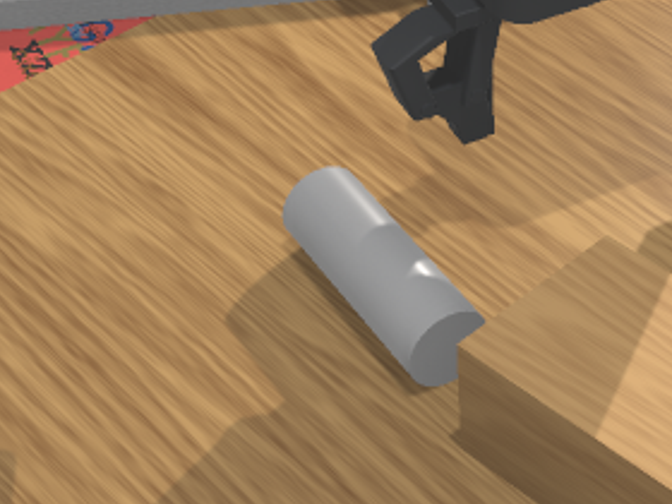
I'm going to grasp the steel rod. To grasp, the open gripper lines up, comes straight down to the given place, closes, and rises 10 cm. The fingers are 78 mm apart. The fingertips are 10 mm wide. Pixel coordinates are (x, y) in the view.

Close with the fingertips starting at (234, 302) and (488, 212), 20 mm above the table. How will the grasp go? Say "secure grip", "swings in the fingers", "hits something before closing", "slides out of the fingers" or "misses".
slides out of the fingers
